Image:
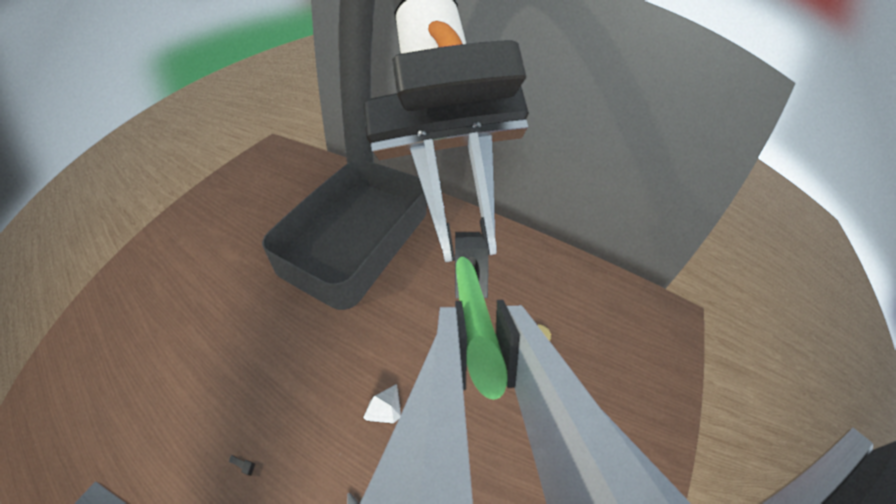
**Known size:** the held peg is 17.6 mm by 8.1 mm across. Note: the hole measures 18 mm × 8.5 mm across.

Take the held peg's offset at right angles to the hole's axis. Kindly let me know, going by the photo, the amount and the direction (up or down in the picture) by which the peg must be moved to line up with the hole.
Down, 6 mm

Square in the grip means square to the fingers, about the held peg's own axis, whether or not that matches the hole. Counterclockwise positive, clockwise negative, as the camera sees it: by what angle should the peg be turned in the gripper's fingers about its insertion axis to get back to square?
-17°

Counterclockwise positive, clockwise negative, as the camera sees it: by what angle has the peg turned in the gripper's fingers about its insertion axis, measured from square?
17°

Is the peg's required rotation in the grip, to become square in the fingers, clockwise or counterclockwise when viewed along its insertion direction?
Clockwise

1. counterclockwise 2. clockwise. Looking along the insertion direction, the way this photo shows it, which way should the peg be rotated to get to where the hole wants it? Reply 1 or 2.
2

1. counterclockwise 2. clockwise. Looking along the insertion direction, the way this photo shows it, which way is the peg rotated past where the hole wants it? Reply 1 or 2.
1

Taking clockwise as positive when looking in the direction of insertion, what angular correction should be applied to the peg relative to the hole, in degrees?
17°

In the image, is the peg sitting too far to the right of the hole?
No

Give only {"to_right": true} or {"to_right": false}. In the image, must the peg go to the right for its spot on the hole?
{"to_right": true}

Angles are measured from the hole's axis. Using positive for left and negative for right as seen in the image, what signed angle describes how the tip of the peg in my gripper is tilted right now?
2°

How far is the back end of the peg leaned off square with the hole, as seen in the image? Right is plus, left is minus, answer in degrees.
2°
